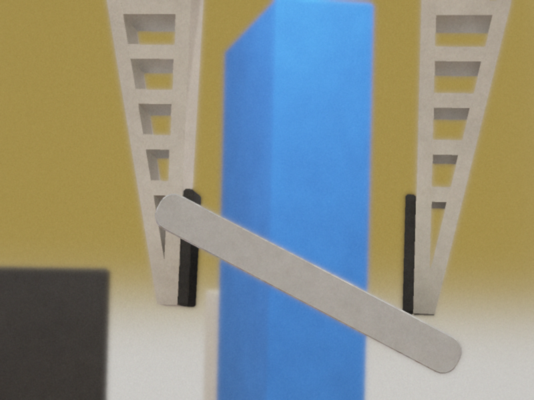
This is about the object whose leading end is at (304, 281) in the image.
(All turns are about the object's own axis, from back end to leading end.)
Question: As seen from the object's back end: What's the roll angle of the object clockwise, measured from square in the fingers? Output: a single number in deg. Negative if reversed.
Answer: -26
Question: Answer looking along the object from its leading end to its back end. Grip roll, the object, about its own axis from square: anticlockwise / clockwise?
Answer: clockwise
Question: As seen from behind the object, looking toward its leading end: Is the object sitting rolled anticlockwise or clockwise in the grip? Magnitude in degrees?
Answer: 26° anticlockwise
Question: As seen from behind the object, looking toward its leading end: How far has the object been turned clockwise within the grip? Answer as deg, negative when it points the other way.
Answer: -26
